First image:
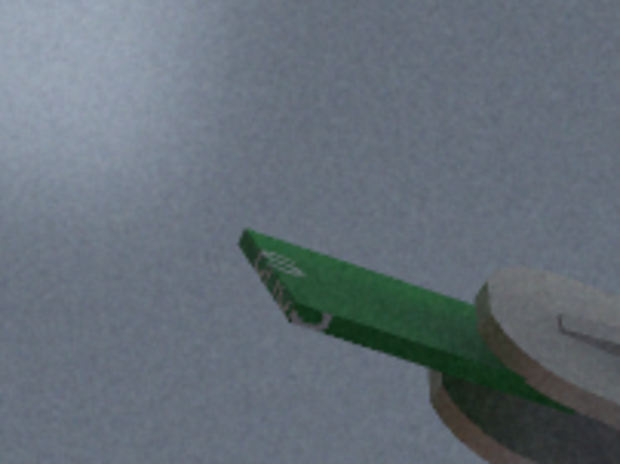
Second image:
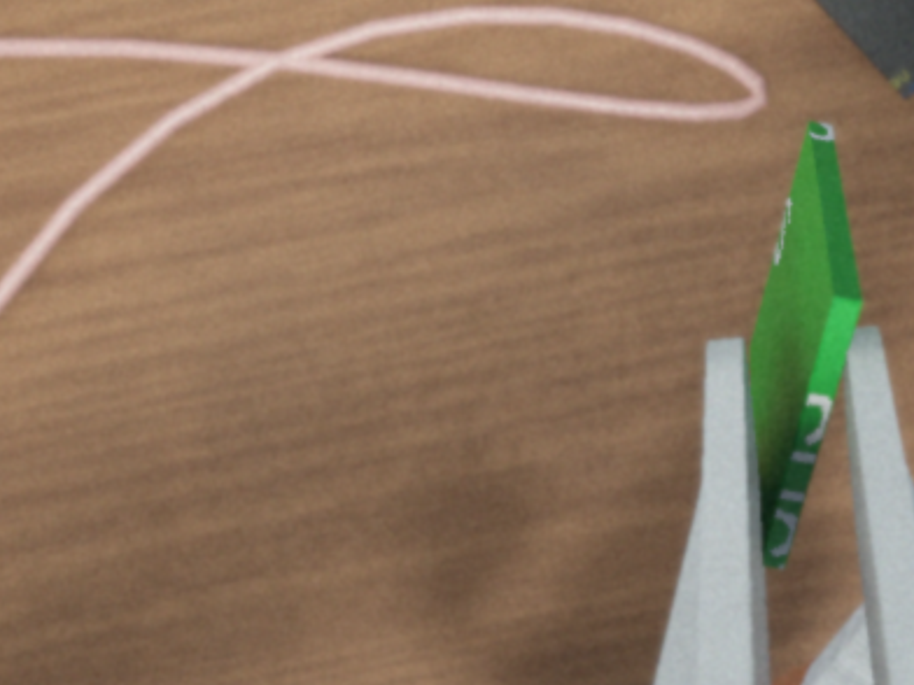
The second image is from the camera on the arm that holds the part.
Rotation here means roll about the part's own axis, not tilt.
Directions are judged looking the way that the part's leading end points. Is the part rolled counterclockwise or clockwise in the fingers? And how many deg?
clockwise, 17.3 degrees
